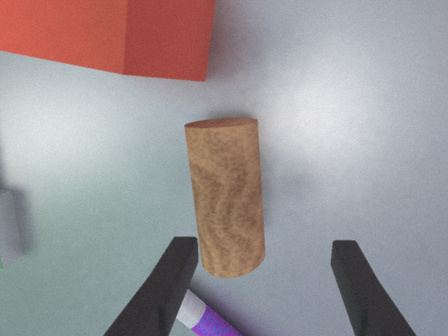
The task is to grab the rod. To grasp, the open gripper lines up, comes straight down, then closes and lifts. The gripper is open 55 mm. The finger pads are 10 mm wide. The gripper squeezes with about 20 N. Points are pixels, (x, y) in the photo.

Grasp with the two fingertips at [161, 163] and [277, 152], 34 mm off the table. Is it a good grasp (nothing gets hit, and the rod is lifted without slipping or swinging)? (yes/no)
no
